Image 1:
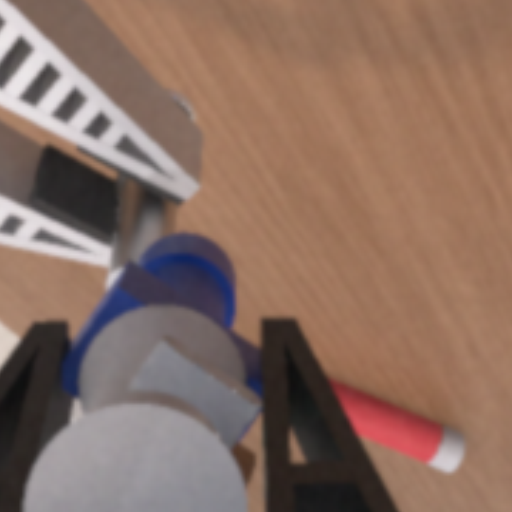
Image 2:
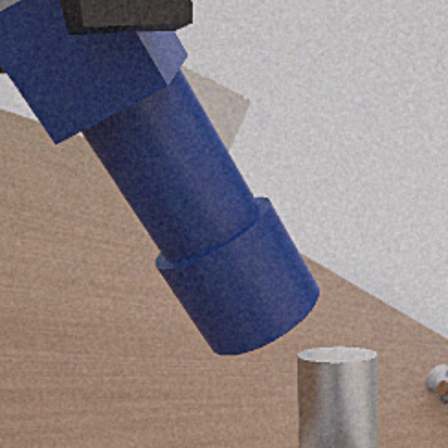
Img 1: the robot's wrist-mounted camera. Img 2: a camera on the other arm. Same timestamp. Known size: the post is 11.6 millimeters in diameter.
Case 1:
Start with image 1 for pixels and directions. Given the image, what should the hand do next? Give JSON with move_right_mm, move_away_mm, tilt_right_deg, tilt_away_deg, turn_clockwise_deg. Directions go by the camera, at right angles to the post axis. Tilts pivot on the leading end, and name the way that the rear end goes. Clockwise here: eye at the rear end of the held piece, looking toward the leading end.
{"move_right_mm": -8.2, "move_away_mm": 7.4, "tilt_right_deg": 3, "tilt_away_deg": 32, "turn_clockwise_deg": 0}

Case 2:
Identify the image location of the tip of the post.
(137, 287)

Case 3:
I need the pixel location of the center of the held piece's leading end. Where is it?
(184, 283)

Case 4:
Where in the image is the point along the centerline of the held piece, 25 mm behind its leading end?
(175, 327)

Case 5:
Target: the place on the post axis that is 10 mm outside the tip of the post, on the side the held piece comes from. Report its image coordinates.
(132, 330)

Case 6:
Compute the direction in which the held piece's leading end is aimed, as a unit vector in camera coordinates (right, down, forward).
[-0.02, -0.06, 1.00]

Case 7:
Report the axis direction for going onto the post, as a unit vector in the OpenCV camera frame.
[0.00, -0.58, 0.81]

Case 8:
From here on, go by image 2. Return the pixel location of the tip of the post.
(337, 354)

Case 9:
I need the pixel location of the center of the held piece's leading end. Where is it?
(265, 318)

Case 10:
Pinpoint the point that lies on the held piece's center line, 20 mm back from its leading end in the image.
(193, 200)

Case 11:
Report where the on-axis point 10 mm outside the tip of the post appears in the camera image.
(336, 284)

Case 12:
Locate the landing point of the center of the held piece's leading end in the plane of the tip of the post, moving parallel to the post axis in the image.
(266, 349)

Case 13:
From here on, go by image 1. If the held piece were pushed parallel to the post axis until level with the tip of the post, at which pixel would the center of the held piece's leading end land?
(186, 263)

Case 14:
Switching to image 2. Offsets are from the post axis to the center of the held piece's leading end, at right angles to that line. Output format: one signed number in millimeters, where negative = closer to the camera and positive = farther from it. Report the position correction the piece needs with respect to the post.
-4.3

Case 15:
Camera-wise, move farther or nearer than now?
Nearer
